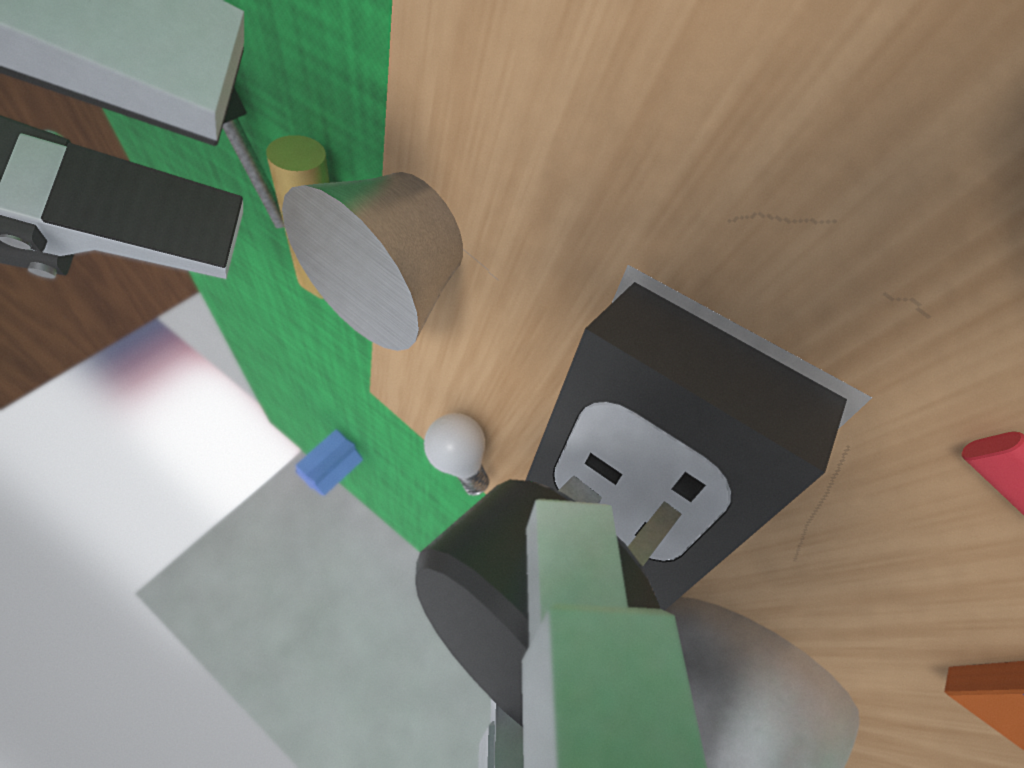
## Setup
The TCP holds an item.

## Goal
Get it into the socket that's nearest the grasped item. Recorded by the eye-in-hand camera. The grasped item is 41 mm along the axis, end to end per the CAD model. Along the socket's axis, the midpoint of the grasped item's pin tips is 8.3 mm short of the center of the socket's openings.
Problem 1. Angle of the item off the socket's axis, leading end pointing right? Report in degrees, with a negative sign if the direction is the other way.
6
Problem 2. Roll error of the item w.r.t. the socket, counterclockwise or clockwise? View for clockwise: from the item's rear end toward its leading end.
counterclockwise
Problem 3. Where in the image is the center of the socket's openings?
(630, 487)
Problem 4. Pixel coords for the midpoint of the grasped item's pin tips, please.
(613, 511)
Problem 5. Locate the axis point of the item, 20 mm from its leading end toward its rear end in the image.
(559, 573)
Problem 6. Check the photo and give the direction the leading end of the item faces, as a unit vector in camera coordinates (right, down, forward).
[0.66, -0.47, 0.59]
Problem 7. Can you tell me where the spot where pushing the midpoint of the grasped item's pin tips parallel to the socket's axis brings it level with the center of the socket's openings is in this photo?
(629, 487)
